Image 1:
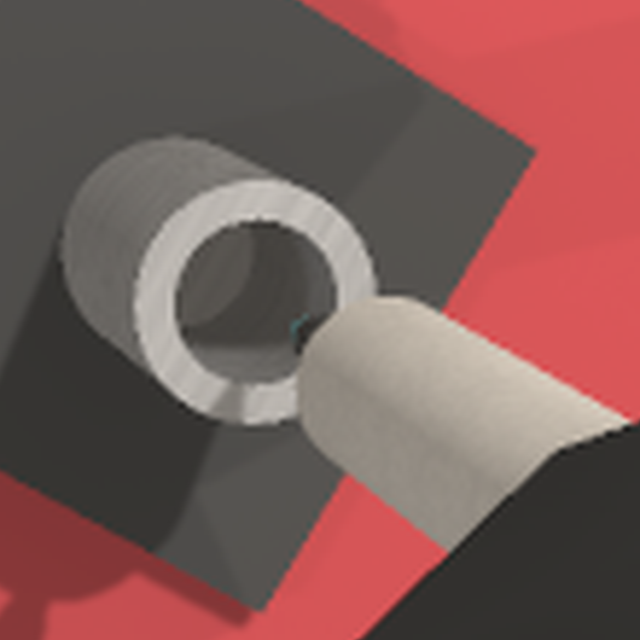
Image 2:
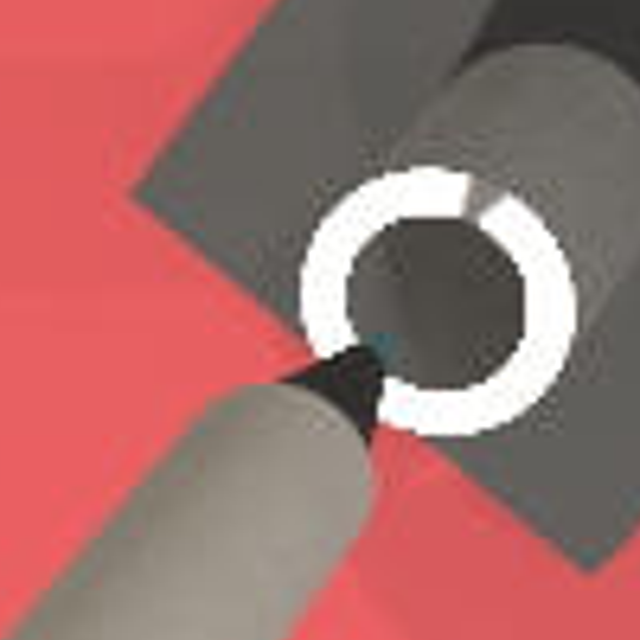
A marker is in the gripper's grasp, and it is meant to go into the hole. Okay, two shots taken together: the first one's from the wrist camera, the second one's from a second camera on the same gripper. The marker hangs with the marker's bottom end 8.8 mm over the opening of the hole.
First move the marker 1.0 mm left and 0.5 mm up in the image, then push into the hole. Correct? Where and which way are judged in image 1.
Yes. It's already straight, so go ahead.
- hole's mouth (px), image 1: (256,302)
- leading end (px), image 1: (297,327)
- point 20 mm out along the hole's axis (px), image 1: (323,345)
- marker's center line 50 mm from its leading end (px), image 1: (493,459)
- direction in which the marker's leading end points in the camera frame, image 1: [-0.33, -0.19, 0.92]
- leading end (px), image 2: (385,338)
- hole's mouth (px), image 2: (435,303)
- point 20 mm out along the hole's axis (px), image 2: (350,409)
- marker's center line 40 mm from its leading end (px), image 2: (195,579)
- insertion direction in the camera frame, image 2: [0.42, -0.45, 0.79]
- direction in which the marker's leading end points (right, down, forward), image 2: [0.41, -0.45, 0.79]
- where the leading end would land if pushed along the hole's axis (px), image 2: (422,294)
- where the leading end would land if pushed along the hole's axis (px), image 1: (269,309)
